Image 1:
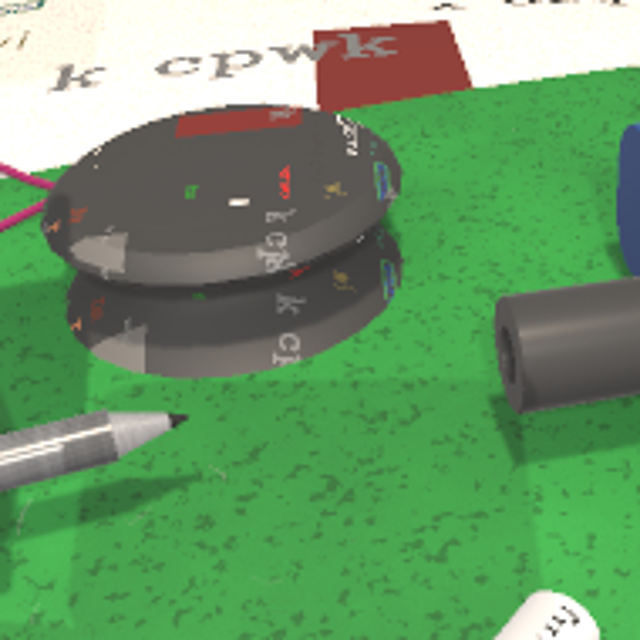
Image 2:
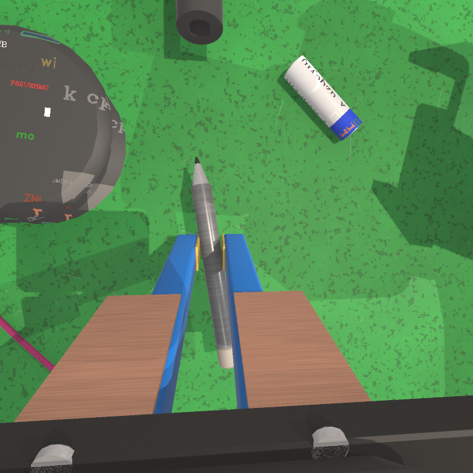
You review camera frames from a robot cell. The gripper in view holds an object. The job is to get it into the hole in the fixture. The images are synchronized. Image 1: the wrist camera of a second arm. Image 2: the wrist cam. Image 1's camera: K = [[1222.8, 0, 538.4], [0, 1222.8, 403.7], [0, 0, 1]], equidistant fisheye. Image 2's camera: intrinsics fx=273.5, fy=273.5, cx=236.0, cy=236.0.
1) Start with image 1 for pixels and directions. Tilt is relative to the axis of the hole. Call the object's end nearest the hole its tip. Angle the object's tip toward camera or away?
toward
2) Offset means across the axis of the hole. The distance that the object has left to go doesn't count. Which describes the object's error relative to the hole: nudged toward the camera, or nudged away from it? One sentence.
It's nudged away from the camera.
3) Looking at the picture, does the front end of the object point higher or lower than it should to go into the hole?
higher
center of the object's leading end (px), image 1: [187, 416]
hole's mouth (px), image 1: [507, 355]
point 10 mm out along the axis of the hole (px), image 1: [455, 363]
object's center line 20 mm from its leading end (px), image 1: [84, 442]
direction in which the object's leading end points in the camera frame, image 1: [0.91, -0.24, 0.33]
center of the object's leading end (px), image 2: [196, 156]
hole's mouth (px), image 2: [199, 28]
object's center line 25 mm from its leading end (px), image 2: [204, 206]
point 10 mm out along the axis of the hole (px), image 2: [200, 49]
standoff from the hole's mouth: 60.7 mm
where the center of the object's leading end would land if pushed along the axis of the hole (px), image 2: [195, 34]
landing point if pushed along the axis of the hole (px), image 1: [504, 365]
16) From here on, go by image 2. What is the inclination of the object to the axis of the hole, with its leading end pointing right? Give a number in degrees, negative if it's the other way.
-8
